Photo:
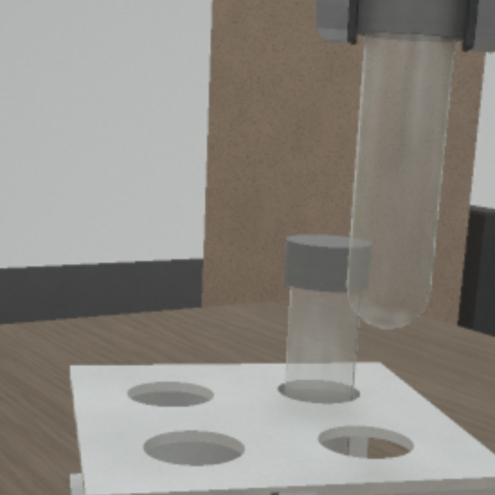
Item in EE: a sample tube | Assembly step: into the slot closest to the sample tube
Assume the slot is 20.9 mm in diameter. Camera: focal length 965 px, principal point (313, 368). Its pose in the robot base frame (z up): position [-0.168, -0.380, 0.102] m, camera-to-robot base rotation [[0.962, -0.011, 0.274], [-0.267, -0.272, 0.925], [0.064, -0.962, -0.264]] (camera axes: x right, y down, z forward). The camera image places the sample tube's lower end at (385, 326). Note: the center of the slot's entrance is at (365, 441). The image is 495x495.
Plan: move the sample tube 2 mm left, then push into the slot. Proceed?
Yes. It's already straight, so go ahead.

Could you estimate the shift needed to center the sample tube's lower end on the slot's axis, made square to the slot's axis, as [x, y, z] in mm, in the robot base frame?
[-1.9, 0.7, 0.0]

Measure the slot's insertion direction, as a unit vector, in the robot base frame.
[0.00, 0.00, -1.00]

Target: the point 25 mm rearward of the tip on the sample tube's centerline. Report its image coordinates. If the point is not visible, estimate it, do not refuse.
(395, 206)

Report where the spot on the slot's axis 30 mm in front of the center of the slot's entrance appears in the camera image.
(377, 305)

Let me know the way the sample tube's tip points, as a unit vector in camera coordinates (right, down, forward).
[-0.06, 0.96, 0.26]

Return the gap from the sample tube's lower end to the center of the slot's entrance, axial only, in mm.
26 mm

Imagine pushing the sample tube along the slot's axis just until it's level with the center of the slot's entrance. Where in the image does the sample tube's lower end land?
(375, 442)

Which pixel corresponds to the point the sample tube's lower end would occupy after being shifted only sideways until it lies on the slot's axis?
(375, 326)

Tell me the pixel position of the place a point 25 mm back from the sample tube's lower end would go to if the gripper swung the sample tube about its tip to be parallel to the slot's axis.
(395, 206)
